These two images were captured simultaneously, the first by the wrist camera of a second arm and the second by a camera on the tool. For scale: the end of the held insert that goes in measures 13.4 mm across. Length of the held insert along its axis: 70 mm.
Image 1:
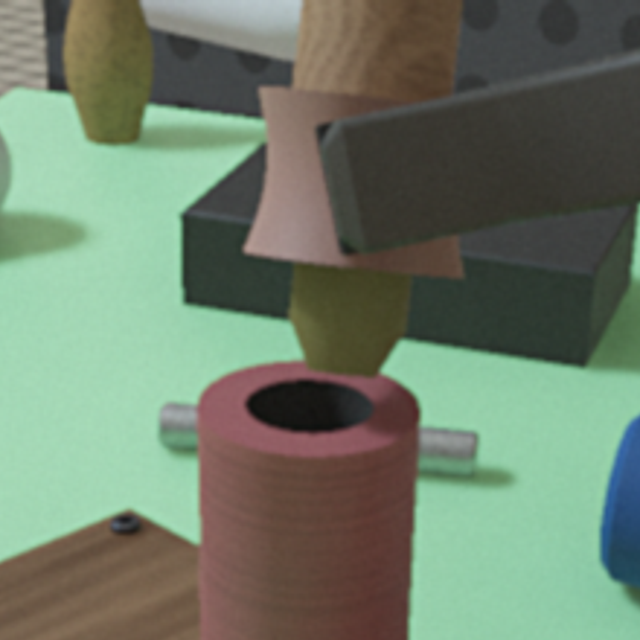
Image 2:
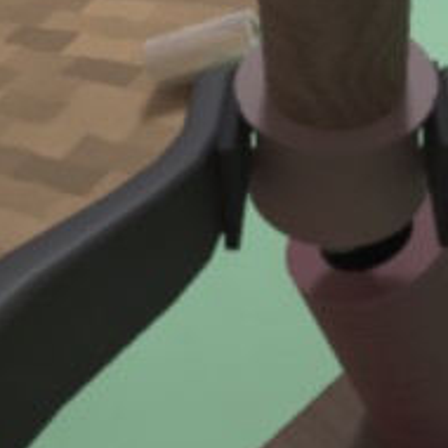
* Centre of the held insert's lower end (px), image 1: [342, 372]
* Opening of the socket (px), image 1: [309, 405]
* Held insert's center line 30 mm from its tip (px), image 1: [371, 101]
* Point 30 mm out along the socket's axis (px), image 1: [314, 152]
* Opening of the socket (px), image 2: [365, 233]
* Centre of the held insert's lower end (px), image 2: [338, 230]
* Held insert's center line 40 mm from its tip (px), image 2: [334, 15]
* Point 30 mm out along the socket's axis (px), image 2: [294, 82]
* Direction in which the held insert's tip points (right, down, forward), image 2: [0.02, 0.70, 0.71]
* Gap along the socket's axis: 5.2 mm
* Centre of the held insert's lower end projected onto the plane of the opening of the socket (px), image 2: [350, 253]
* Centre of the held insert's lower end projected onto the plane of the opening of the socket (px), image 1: [341, 414]
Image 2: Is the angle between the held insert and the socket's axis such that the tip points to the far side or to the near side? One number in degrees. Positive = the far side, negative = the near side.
13
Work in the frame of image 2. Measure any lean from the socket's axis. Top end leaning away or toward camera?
toward
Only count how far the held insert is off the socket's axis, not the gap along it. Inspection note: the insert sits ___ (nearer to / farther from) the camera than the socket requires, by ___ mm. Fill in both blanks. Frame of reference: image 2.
Nearer to, 2.5 mm
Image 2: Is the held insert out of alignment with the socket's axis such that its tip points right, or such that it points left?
Left
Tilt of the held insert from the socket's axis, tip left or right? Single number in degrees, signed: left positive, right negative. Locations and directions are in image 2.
16
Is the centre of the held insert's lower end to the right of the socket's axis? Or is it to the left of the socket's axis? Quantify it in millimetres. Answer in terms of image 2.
Left, 3.4 mm
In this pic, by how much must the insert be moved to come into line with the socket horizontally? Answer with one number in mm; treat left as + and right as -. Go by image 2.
-3.4 mm
